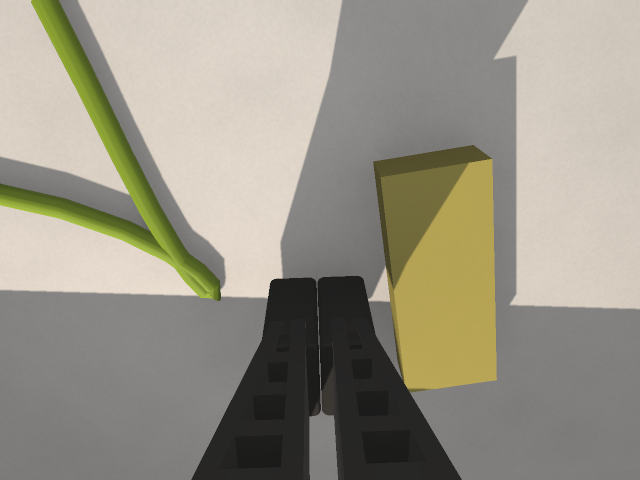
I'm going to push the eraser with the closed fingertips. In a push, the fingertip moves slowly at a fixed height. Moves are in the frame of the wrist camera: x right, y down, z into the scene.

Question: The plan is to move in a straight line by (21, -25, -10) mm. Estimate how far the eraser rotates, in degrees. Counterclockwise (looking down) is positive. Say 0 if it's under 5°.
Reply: -23

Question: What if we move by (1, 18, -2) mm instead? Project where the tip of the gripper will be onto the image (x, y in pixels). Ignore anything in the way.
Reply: (322, 385)

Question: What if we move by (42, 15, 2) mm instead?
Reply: (485, 367)

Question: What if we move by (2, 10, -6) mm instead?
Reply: (324, 354)
